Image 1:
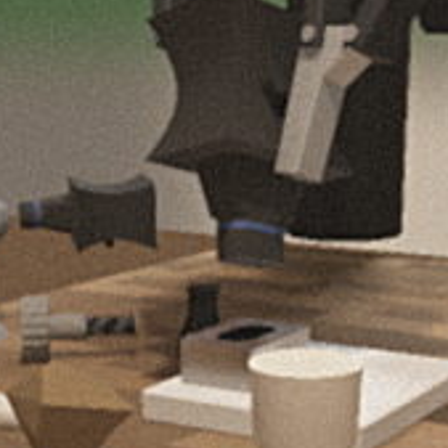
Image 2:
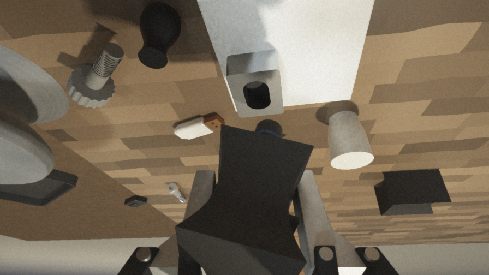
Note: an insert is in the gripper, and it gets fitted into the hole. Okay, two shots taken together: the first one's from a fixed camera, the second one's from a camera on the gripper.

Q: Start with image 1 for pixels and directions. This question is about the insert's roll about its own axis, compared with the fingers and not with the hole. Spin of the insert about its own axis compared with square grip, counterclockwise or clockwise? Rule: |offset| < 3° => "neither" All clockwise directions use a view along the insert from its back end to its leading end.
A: clockwise
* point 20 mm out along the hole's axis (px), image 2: (258, 126)
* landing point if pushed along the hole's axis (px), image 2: (265, 100)
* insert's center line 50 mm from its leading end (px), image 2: (247, 220)
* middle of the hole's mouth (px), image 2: (257, 96)
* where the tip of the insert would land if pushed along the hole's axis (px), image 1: (250, 337)
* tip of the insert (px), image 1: (250, 262)
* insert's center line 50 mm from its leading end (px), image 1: (251, 102)

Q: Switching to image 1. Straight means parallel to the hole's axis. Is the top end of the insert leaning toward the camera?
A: No
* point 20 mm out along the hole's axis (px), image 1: (245, 270)
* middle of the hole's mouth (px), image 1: (245, 332)

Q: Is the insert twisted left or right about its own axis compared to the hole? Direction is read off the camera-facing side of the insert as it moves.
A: left

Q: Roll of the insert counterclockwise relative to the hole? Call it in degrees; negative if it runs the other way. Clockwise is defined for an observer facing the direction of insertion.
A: -14.2

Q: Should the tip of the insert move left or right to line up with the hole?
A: left

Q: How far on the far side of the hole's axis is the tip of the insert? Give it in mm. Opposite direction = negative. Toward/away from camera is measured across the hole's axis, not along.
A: -6.2
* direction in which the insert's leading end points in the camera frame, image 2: [0.22, -0.66, 0.71]
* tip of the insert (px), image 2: (267, 136)
